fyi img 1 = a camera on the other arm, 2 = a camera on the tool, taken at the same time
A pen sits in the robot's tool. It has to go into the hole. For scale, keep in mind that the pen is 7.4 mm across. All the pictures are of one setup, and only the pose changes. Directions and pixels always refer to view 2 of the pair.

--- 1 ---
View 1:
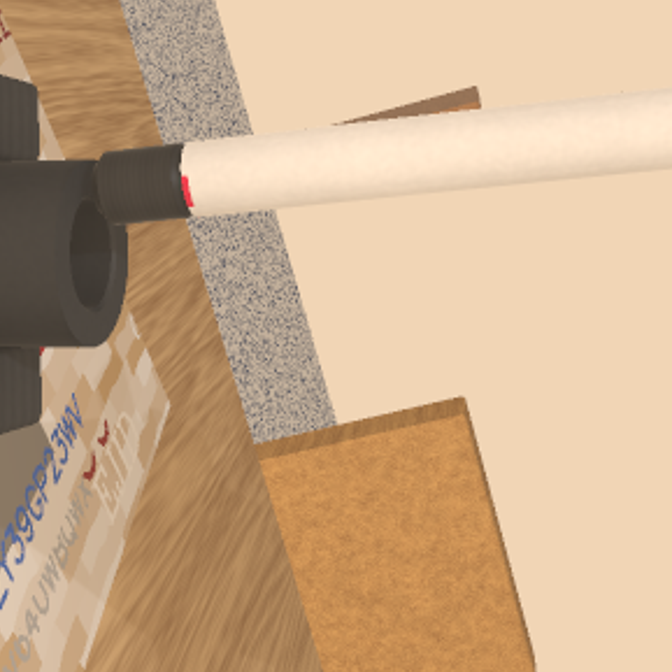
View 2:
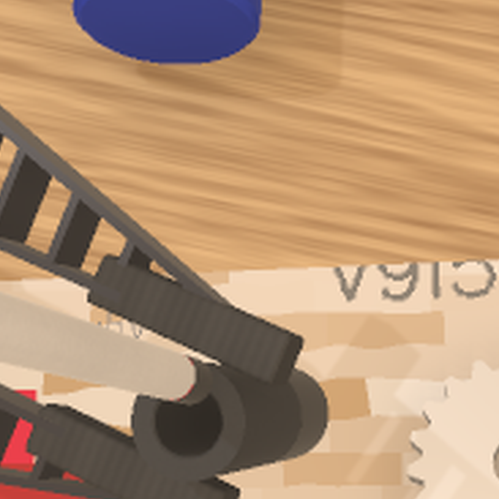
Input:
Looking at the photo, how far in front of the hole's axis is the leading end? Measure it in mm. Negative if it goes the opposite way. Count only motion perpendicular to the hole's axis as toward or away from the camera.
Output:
1.5
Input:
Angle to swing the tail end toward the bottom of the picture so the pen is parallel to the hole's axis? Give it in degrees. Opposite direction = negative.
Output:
5
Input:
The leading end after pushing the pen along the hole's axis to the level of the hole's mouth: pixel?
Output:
(195, 381)
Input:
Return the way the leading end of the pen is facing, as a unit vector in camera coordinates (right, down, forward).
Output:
[0.20, 0.12, 0.97]

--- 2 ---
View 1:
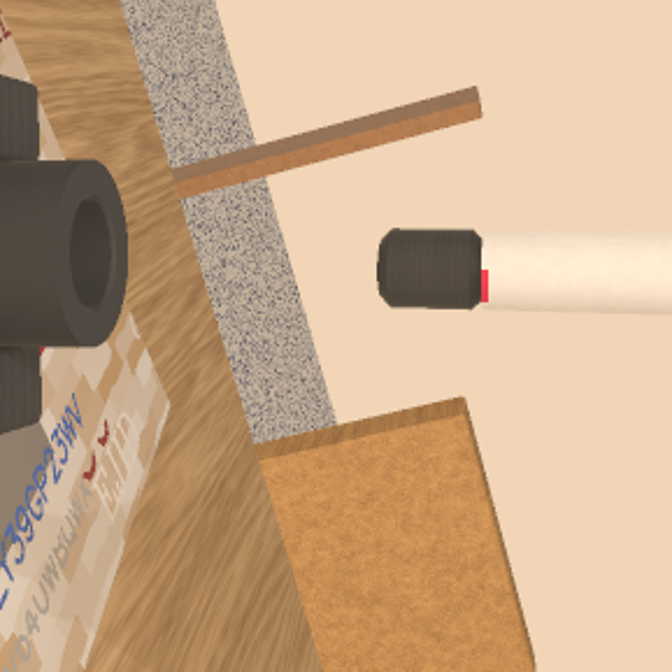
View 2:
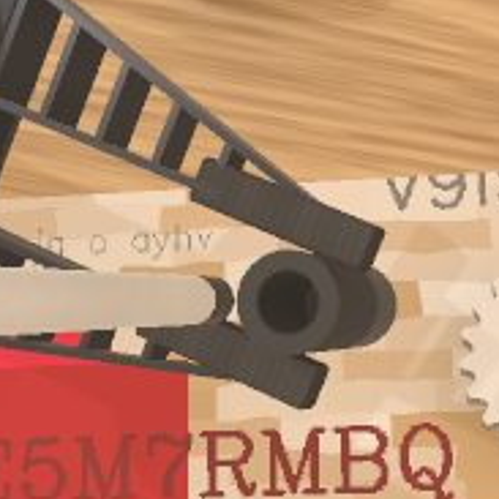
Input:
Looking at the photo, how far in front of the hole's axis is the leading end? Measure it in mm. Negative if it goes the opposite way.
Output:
-4.2
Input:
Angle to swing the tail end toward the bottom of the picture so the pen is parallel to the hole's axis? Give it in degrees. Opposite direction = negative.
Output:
-1
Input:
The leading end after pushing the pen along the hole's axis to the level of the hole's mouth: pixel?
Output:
(264, 302)
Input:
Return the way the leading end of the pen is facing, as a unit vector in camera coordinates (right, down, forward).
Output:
[0.24, -0.03, 0.97]

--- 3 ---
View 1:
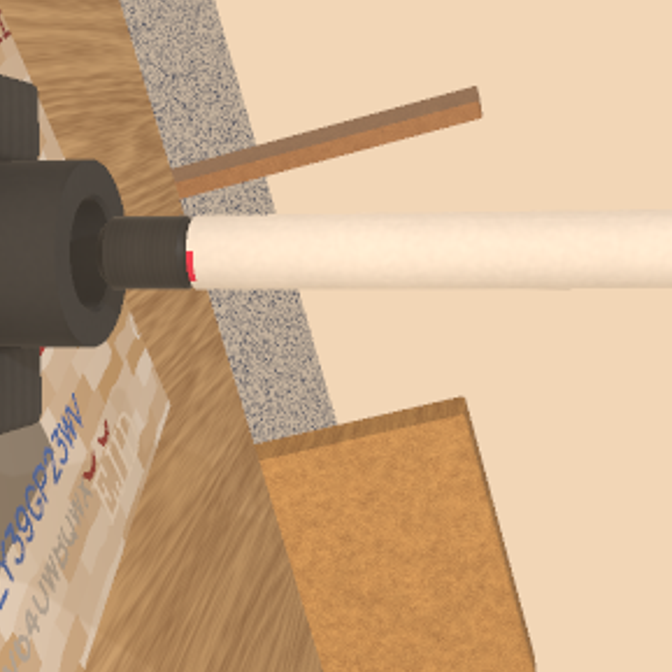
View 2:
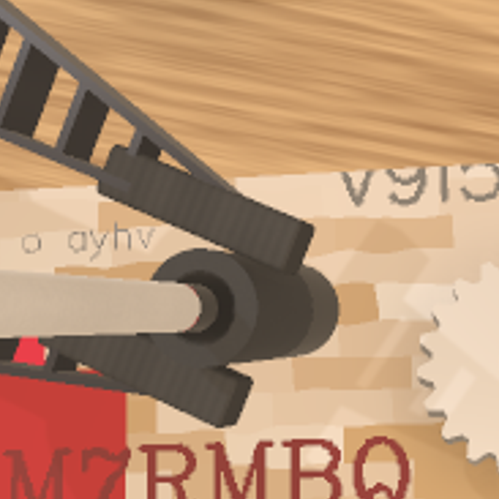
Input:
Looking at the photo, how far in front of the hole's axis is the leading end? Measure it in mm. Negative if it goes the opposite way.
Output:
0.0
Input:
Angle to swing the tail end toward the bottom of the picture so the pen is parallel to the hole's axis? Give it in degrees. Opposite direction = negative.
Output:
0
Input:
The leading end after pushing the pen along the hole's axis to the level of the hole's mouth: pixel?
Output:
(199, 308)
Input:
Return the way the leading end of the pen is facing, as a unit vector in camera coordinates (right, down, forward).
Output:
[0.21, -0.02, 0.98]

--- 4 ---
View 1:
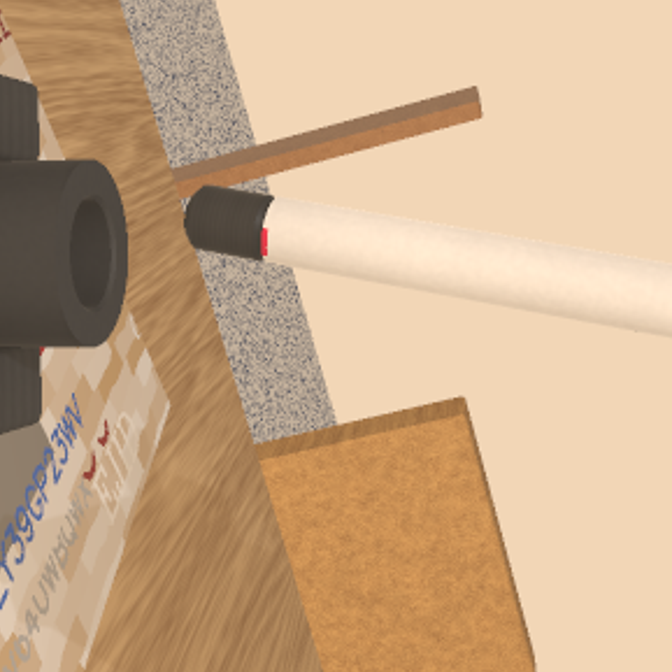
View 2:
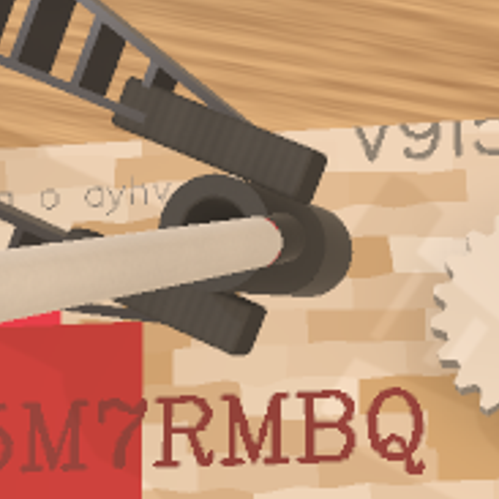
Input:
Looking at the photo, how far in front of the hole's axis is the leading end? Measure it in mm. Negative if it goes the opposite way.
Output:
13.9
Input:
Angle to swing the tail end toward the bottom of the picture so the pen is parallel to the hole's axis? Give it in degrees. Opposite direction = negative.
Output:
-9
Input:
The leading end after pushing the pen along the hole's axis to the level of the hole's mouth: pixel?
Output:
(296, 239)
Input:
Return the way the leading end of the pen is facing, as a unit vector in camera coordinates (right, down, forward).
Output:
[0.37, -0.14, 0.92]

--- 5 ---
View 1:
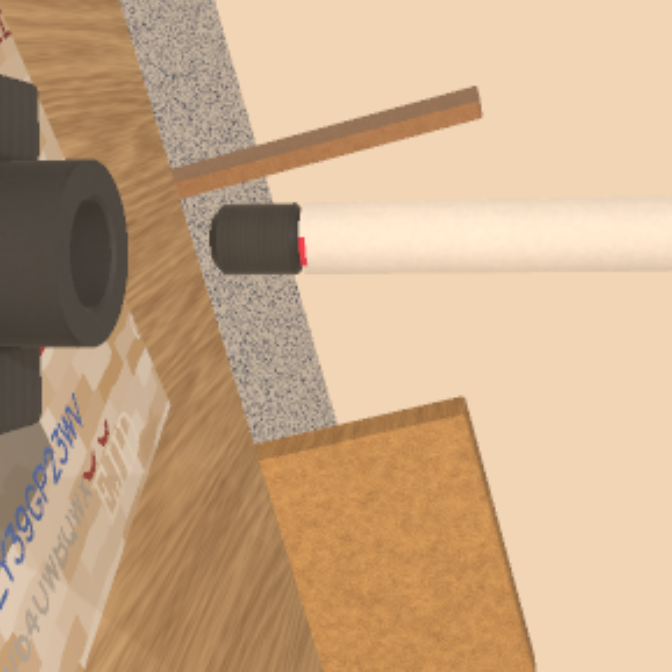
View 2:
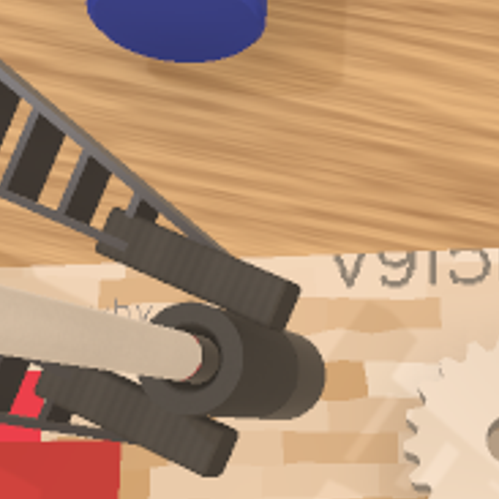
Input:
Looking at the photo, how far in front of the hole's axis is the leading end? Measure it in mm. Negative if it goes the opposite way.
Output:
5.7
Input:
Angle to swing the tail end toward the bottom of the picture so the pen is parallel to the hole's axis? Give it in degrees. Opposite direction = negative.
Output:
0
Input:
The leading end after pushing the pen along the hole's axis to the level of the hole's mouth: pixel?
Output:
(220, 363)
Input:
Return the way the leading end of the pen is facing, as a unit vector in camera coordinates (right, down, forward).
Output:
[0.21, 0.08, 0.97]

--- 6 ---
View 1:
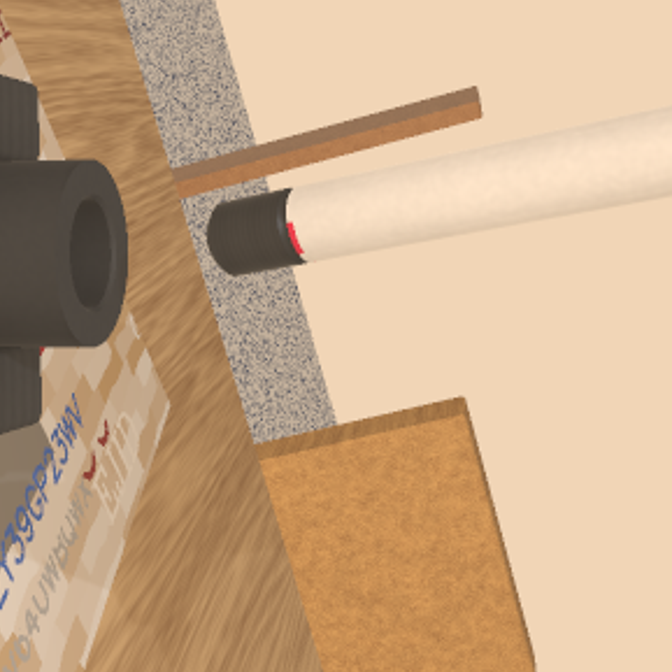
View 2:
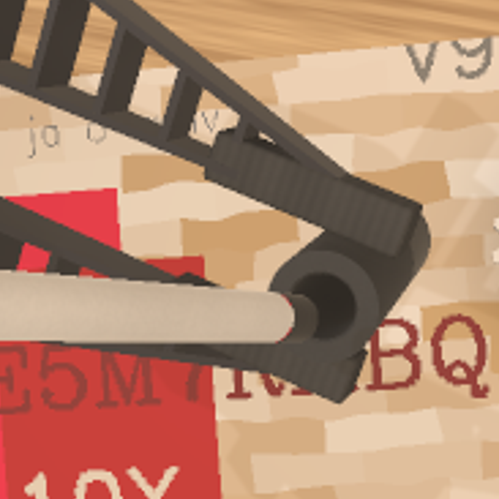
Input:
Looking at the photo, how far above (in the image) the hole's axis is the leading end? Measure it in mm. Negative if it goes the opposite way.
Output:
1.4
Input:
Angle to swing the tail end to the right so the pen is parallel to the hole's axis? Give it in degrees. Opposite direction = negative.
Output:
12
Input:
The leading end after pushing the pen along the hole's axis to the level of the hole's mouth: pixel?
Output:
(318, 298)
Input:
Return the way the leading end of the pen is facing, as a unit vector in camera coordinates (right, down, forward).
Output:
[0.40, 0.00, 0.92]
